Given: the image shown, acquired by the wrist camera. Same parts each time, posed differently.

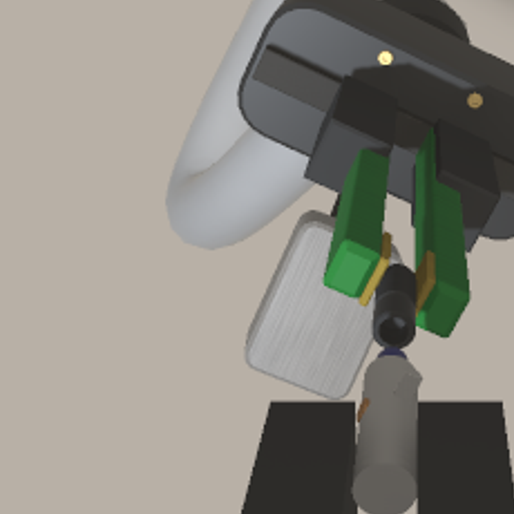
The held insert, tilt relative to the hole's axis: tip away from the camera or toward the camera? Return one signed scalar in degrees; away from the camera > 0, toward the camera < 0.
0

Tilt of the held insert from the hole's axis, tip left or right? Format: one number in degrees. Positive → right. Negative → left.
0

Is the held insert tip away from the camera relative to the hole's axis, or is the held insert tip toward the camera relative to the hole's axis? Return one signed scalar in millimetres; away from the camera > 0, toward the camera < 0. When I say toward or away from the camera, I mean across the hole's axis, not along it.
0.0

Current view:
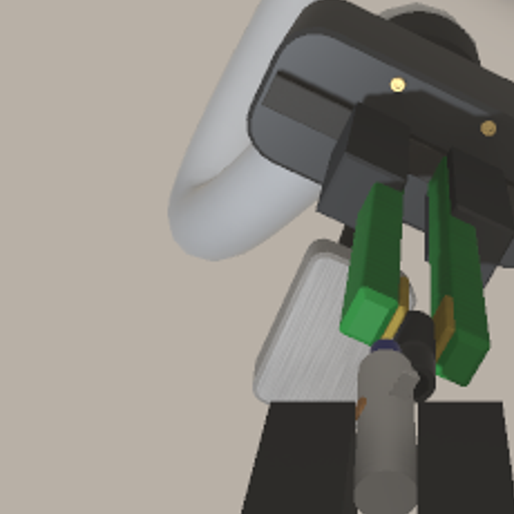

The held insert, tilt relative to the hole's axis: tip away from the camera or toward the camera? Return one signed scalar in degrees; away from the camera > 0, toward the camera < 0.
-5

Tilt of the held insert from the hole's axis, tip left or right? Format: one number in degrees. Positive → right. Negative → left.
-3

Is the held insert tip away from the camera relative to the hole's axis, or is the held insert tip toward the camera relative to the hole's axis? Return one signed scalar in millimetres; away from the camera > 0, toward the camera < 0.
-9.3

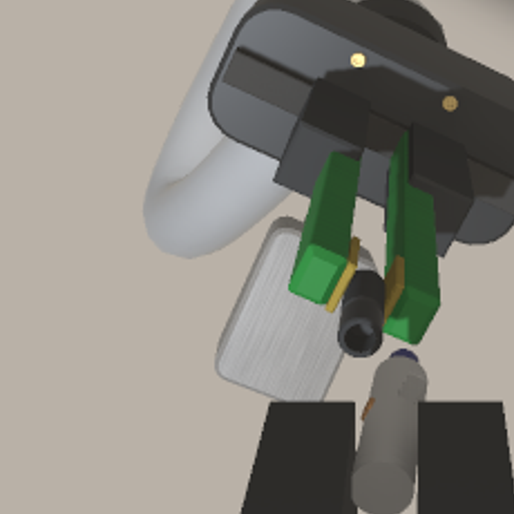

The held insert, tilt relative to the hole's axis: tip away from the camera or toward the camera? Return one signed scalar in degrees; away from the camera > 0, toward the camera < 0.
0

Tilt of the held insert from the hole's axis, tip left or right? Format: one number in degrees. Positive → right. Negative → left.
+5

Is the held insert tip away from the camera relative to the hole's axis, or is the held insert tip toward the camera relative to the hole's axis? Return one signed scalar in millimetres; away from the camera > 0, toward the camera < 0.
+1.9
